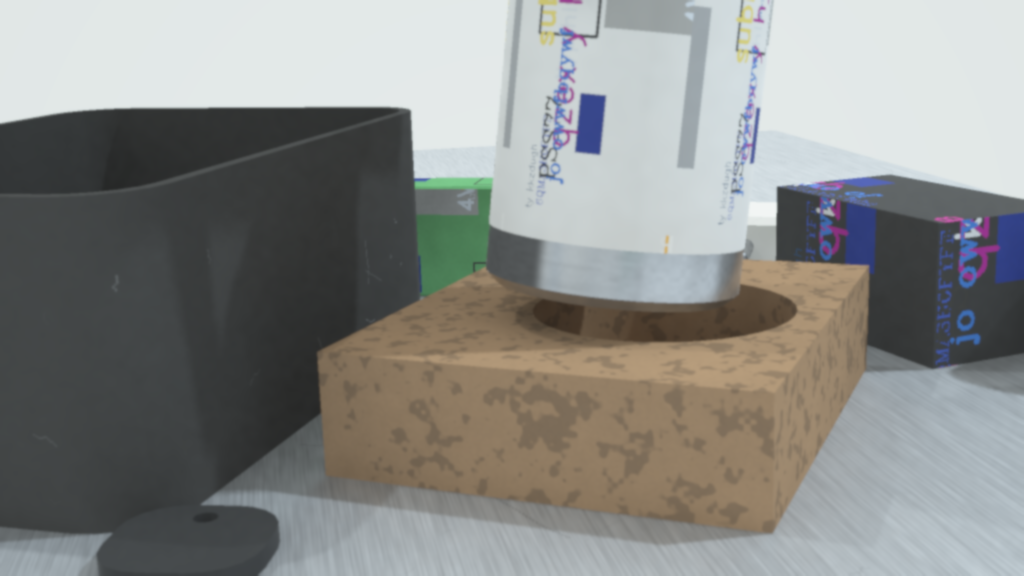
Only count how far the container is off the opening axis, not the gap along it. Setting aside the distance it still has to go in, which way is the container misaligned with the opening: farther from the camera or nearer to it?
Nearer
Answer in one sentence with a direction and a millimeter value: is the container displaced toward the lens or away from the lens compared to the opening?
It is displaced 3.5 mm toward the lens.
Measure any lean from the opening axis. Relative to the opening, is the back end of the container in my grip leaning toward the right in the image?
Yes
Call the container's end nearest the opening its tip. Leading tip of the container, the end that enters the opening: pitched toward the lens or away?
Toward the lens
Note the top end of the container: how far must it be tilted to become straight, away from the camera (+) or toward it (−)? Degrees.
-4°
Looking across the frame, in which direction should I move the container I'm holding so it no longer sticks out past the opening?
To the right.
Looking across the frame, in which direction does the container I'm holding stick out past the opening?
To the left.
